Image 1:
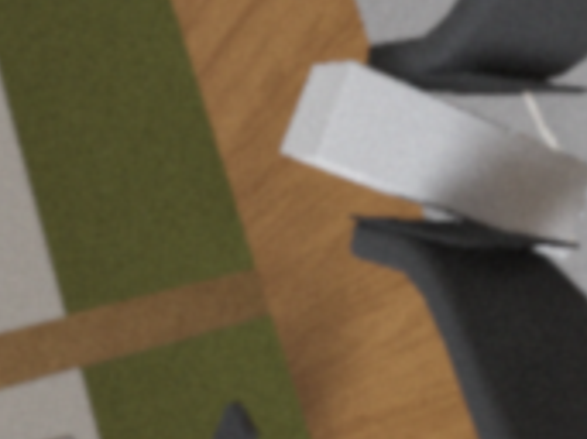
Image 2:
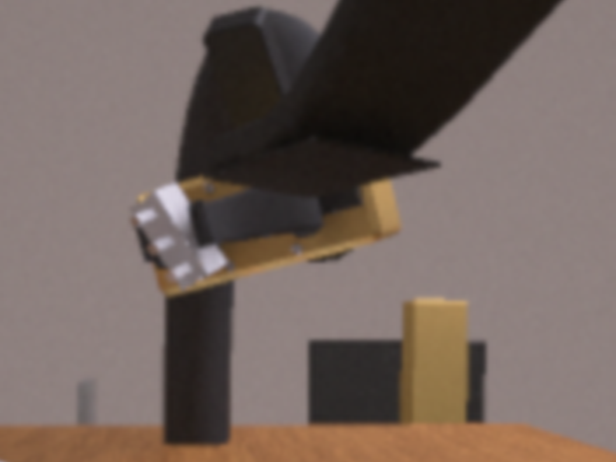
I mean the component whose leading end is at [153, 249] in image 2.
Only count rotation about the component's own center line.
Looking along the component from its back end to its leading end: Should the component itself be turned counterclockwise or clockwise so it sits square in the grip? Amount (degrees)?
17° counterclockwise
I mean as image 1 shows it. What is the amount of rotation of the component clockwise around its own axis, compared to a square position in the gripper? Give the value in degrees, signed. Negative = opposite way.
17
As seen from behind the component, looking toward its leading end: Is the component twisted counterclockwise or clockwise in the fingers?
clockwise
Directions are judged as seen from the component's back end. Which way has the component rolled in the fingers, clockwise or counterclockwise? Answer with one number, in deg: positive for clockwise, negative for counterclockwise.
17
